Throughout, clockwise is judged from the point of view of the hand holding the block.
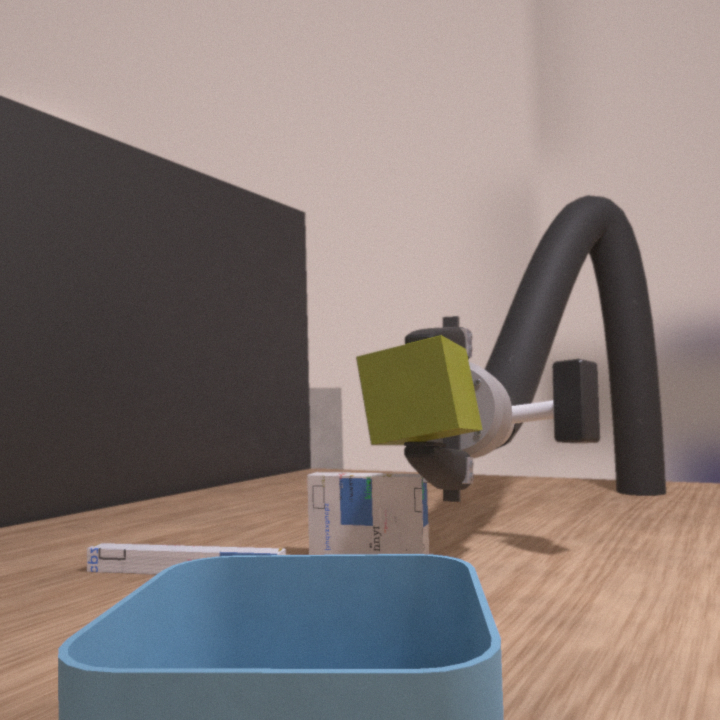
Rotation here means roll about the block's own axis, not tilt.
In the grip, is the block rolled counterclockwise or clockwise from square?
Clockwise
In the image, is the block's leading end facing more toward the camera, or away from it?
Toward
